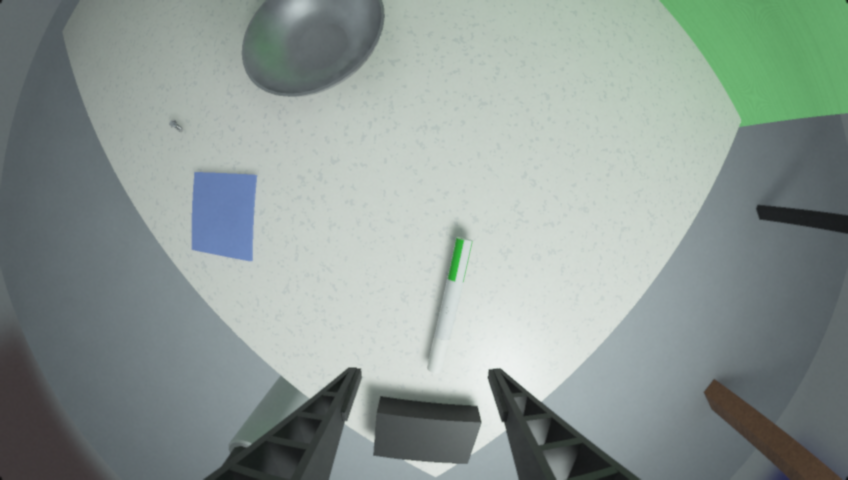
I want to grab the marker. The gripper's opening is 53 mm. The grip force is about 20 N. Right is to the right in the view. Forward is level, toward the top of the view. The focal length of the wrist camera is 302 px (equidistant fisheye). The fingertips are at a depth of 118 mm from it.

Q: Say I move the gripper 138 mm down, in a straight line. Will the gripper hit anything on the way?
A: No.

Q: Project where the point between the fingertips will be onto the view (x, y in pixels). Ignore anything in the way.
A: (425, 283)

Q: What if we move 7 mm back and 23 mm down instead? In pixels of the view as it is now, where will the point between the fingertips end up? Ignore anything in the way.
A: (424, 361)

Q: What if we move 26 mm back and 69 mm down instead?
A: (425, 350)
